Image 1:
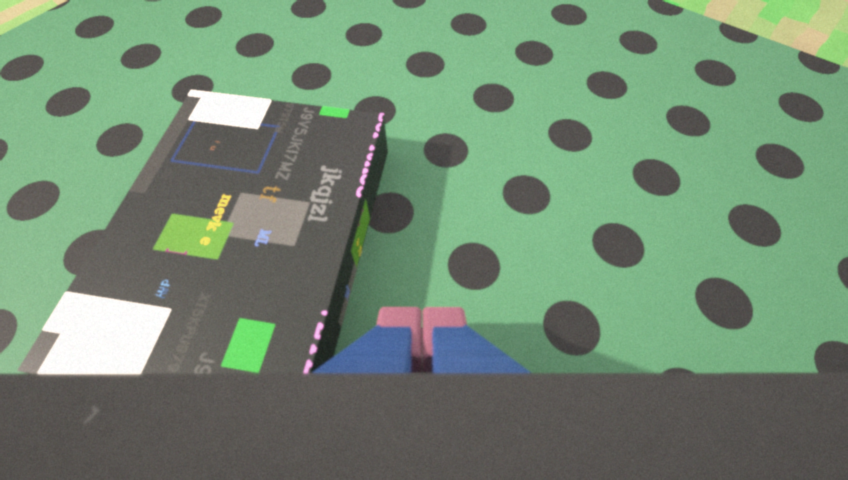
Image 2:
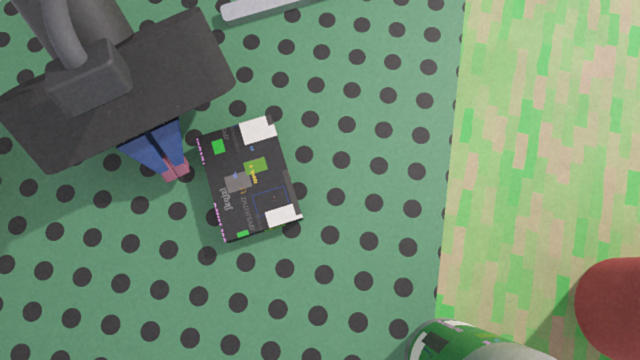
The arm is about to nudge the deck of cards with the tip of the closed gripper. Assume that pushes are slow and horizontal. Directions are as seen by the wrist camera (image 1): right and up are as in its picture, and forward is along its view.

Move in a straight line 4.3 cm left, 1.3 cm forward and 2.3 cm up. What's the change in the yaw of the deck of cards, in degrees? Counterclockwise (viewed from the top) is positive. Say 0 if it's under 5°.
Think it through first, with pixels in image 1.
The push goes from [422, 341] to [272, 250].
In image 1, it goes mostly left.
The center of mass is at [244, 236]. Projected to the push's height, it's at [241, 232].
The push's line passes through the center of mass.
Pushing left, through the center of mass, slides it with almost no turn.
Answer: 0
